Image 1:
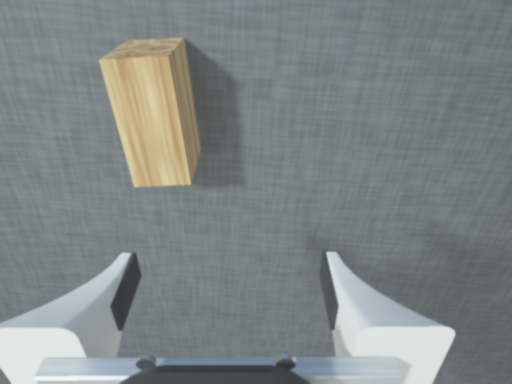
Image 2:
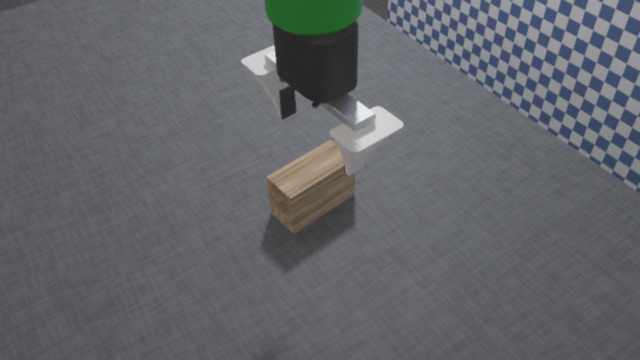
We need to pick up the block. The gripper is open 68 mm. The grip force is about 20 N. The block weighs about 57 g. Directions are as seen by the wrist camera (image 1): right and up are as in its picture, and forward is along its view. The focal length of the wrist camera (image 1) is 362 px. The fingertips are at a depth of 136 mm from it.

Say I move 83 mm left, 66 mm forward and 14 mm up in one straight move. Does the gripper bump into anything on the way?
No

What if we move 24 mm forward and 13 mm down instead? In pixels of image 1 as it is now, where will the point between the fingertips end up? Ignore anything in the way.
[233, 283]

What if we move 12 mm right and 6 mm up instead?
[262, 248]

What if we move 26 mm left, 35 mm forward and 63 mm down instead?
[180, 382]

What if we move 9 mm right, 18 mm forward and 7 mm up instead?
[254, 238]

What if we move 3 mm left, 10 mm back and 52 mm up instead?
[220, 120]

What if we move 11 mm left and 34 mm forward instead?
[211, 249]

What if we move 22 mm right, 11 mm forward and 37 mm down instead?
[285, 349]

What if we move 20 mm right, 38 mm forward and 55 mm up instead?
[277, 132]
